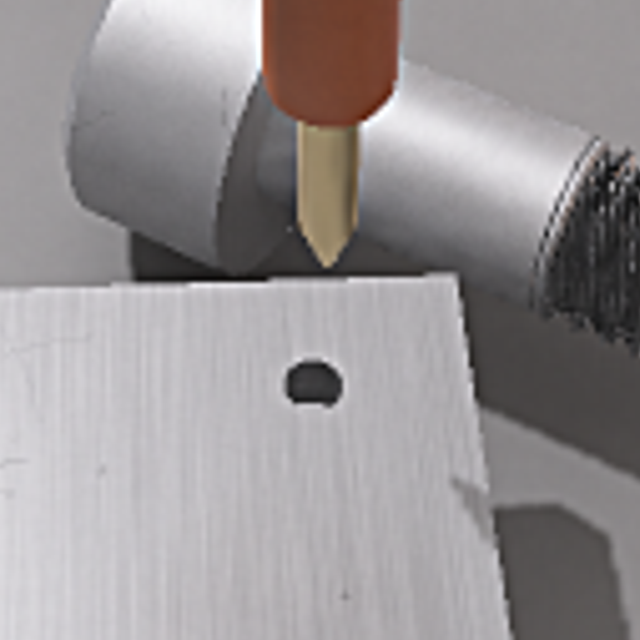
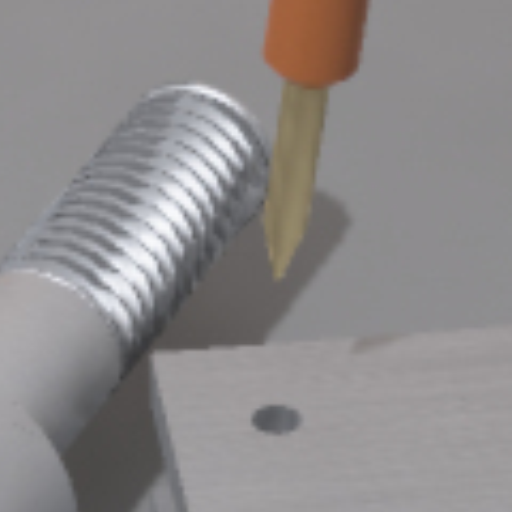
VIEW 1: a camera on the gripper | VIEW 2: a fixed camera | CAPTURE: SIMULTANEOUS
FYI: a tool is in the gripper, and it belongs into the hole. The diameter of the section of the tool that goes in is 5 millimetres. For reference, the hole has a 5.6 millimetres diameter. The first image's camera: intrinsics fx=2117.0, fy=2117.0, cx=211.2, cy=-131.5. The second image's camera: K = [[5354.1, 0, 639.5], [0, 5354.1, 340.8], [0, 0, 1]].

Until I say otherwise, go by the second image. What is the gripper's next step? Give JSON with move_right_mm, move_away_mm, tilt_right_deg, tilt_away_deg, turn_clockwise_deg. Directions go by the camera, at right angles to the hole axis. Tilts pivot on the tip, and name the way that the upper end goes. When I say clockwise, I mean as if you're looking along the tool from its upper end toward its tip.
{"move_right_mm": 0.2, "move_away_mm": -0.6, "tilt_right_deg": -7, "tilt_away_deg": 1, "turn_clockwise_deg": 0}
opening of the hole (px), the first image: (313, 385)
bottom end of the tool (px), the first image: (327, 264)
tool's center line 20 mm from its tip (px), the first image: (329, 136)
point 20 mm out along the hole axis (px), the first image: (320, 253)
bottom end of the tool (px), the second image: (276, 278)
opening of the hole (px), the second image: (276, 419)
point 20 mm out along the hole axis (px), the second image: (278, 269)
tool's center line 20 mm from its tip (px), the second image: (300, 126)
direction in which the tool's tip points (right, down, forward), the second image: [-0.16, 0.81, 0.56]
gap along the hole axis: 18.4 mm
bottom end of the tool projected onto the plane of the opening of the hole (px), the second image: (275, 416)
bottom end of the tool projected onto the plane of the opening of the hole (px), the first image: (319, 384)
